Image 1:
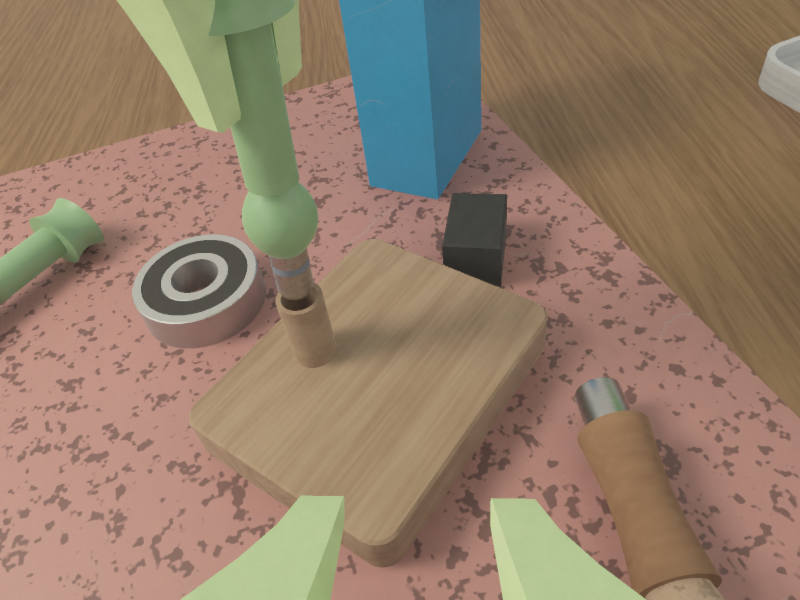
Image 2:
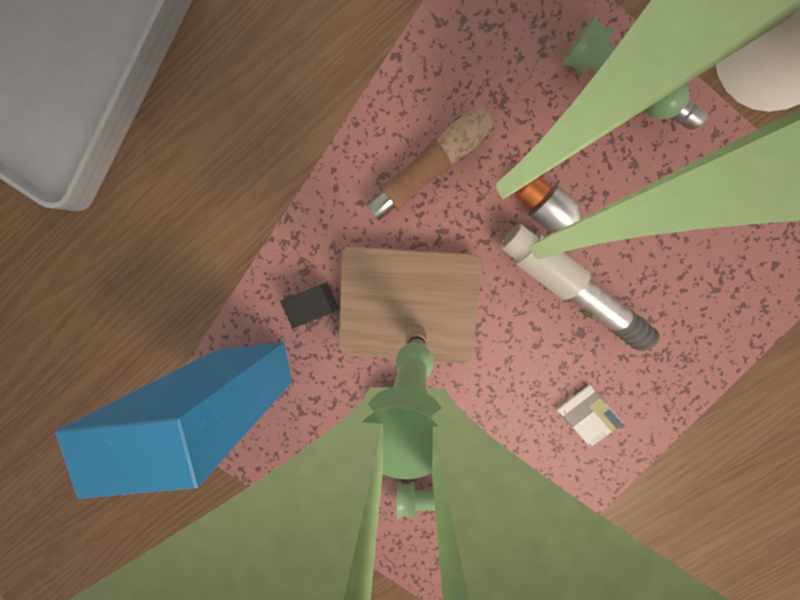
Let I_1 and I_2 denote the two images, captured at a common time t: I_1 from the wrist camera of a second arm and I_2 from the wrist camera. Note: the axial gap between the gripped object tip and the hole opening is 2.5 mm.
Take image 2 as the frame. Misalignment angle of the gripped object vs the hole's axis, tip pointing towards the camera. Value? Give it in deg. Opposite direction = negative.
-1
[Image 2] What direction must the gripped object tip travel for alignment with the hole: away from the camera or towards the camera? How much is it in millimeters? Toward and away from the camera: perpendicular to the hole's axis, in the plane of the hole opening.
0.0 mm
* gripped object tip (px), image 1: (296, 290)
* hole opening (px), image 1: (298, 297)
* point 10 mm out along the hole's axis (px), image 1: (289, 266)
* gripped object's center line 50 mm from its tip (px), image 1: (251, 85)
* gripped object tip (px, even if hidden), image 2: (417, 346)
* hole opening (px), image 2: (416, 344)
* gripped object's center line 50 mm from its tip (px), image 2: (408, 395)
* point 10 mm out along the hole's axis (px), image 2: (417, 351)
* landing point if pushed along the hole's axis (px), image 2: (416, 344)
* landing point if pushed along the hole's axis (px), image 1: (298, 297)
